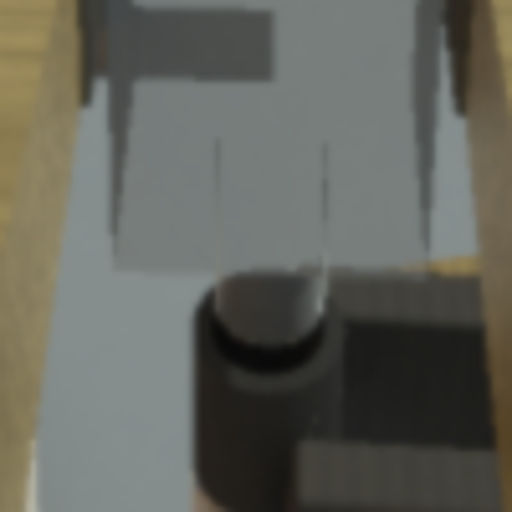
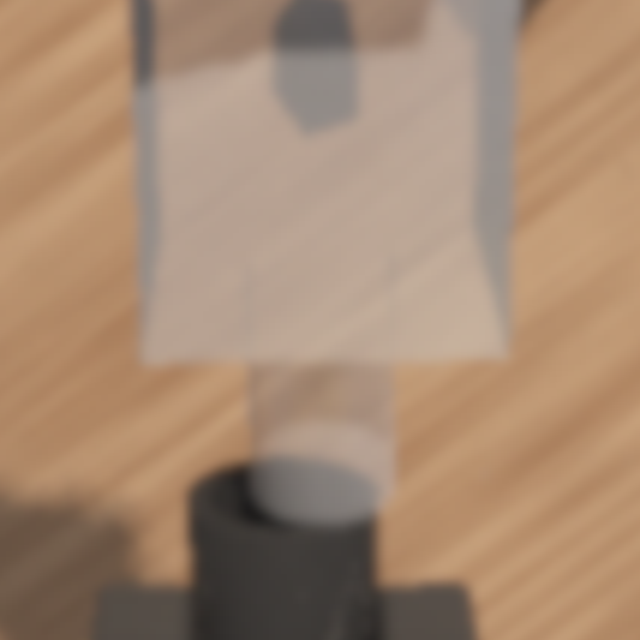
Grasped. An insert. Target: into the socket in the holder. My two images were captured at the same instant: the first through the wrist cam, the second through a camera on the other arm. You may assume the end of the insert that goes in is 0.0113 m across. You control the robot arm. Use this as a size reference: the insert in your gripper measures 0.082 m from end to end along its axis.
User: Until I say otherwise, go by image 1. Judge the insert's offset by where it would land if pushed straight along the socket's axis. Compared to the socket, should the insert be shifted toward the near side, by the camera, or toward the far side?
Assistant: Toward the near side, 3 mm.
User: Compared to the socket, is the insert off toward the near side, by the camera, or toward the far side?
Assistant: Toward the far side, 3 mm.
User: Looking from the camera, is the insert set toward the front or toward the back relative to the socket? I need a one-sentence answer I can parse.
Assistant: It is set toward the back.
